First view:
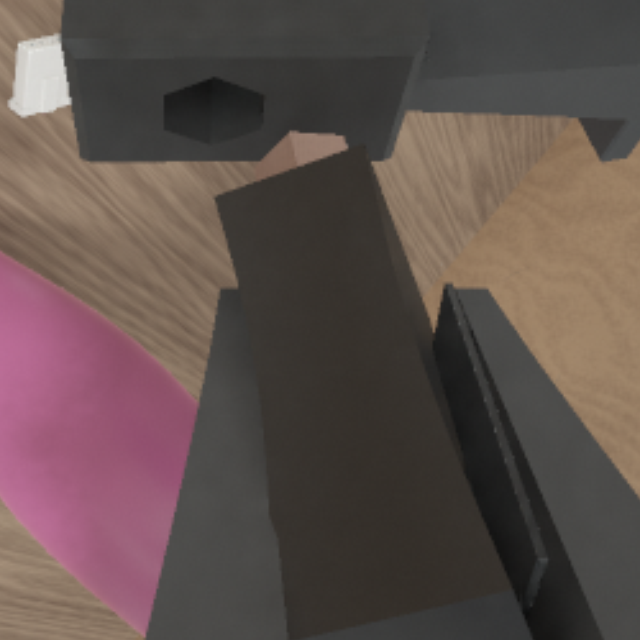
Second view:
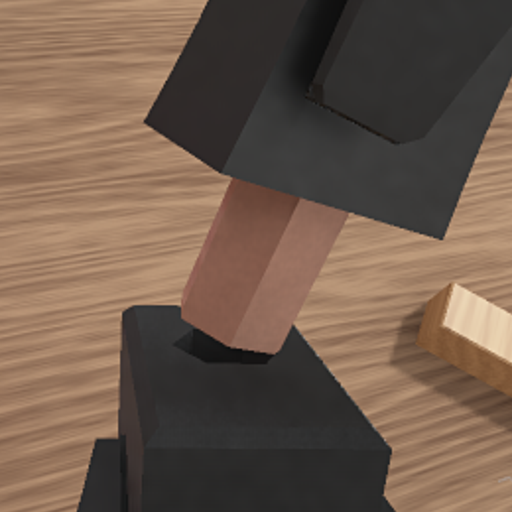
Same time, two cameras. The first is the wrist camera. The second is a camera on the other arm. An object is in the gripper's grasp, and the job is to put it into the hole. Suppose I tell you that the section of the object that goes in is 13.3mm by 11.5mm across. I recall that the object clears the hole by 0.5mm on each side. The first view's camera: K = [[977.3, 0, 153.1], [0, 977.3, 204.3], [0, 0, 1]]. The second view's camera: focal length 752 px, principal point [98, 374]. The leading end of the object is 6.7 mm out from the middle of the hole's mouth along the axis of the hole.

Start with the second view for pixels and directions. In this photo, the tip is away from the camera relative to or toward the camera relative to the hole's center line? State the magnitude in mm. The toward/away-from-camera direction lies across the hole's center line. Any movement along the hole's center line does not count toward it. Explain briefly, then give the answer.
The second view: tip at [226, 326], hole at [227, 345]
The first view: tip at [305, 169], hole at [213, 112]
Let g be the gap along the axis, d the offset away from the second view's camera, and s the offset to the right in the second view
s ≈ -0.3 mm
In the second view it looks 2.1 mm out along the axis: 0.94 g + 0.35 d = 2.1
In the first view it looks 11.4 mm across the axis (right is positive): -0.97 d + 0.24 s = 11.4
Solving: g = 6.6 mm, d = -11.8 mm
=> toward, 11.8 mm
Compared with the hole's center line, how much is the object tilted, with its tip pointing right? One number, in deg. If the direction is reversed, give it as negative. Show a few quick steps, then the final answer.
Tip at [226, 326]
20 mm back along its center line: [307, 154]
If it were straight, that would be at [243, 140]
The difference has a component of 65.1 px right
At about 10.07 px/mm, that's 65.1 / 10.07 = 6.5 mm
Its back end leans asin(6.5 / 20) = 19° that way, so its tip points left
=> -19
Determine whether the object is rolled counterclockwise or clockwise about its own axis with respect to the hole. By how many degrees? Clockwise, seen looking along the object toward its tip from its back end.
counterclockwise, 22°
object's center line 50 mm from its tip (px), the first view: [395, 530]
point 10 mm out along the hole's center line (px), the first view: [214, 179]
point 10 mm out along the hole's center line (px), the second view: [234, 270]
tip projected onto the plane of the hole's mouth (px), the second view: [221, 380]
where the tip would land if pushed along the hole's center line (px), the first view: [302, 125]
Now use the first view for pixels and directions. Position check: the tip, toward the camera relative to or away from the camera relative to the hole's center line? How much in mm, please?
away, 3.8 mm
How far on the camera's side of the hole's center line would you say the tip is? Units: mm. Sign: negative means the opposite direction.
-3.8
